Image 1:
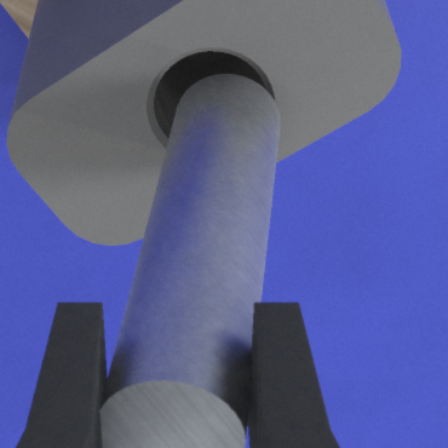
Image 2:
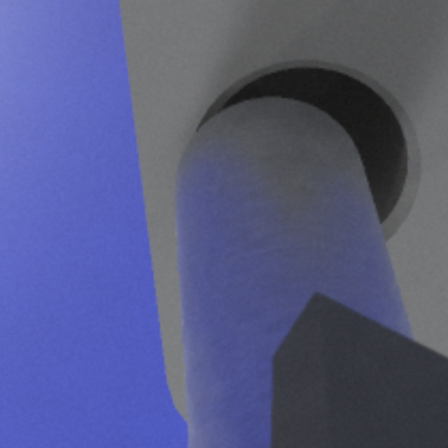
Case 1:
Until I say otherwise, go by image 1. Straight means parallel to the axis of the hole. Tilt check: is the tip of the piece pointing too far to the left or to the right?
right

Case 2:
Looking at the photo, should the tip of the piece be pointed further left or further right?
It should be pointed further left.

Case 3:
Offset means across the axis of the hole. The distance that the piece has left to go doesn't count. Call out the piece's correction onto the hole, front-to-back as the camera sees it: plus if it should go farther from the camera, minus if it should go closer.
-3 mm

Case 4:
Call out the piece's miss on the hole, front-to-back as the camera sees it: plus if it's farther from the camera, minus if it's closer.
+3 mm

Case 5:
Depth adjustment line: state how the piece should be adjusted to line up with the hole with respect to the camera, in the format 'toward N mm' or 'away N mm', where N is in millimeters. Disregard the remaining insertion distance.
toward 3 mm

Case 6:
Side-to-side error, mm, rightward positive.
3 mm

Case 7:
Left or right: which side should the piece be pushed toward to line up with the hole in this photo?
left

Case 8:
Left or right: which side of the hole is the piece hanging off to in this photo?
right
